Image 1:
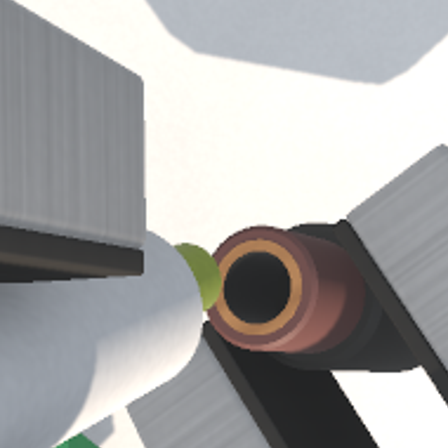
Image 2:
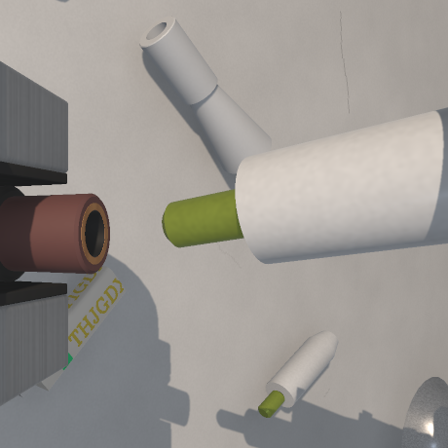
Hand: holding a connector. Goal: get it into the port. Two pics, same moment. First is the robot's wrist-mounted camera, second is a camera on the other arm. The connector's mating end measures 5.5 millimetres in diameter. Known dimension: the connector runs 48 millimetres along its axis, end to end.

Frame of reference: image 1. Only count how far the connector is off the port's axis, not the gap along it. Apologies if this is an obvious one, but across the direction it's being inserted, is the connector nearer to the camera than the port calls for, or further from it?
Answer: further
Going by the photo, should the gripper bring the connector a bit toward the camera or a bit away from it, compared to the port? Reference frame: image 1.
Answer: A bit toward the camera, 1.3 mm.
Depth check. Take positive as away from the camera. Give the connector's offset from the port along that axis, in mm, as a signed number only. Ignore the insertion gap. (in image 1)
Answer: +1.3
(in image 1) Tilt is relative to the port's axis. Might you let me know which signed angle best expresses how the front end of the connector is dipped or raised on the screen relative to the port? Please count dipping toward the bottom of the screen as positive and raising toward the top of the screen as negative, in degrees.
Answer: -14.9°
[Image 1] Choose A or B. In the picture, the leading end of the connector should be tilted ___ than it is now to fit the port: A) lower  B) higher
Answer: A
